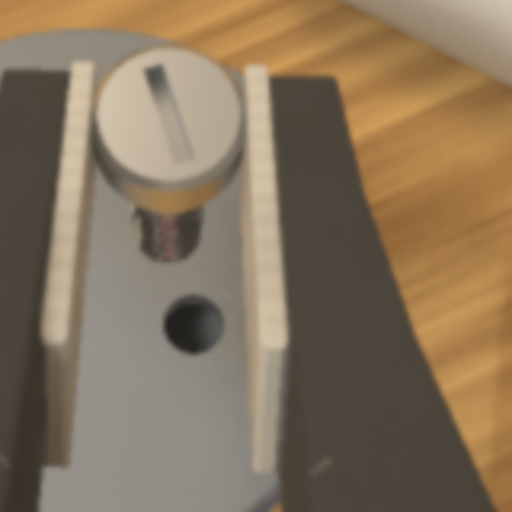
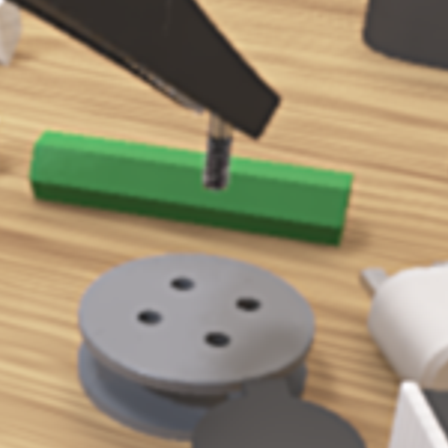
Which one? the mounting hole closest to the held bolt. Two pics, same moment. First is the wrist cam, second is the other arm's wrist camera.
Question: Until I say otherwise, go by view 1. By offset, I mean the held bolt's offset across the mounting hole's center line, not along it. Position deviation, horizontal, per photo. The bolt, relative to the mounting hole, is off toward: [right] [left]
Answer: Left
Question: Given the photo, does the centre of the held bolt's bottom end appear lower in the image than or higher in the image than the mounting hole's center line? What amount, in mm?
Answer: lower, 3 mm
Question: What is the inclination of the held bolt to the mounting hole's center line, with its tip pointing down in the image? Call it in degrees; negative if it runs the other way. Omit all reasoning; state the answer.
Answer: 0
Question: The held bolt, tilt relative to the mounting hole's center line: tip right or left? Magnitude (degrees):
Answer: 0 degrees
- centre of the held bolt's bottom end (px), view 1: (167, 232)
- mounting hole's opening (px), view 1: (193, 324)
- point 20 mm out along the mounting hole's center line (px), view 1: (197, 272)
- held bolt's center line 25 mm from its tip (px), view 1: (168, 126)
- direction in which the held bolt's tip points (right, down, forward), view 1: [0.00, 0.37, 0.93]
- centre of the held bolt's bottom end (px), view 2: (215, 185)
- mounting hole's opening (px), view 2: (217, 339)
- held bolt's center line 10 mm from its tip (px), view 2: (219, 145)
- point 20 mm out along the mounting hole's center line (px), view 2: (225, 272)
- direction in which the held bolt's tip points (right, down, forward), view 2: [-0.01, 0.78, 0.62]
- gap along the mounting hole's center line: 43 mm
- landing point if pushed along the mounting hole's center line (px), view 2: (199, 338)
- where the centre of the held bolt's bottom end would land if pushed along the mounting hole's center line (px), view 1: (165, 353)
